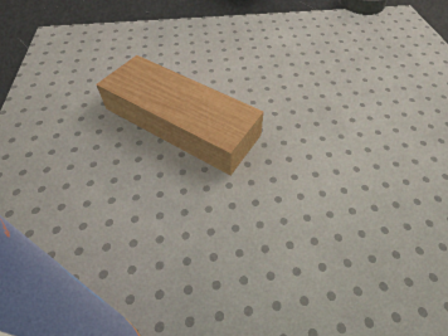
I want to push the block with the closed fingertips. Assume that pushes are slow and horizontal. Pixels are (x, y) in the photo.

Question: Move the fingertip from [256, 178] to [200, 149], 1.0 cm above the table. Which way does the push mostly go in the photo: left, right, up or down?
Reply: left

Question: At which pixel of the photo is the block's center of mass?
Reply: [179, 110]

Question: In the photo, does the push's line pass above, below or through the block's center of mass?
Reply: Below it

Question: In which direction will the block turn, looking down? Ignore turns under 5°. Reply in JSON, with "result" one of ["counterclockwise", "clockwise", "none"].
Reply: {"result": "clockwise"}
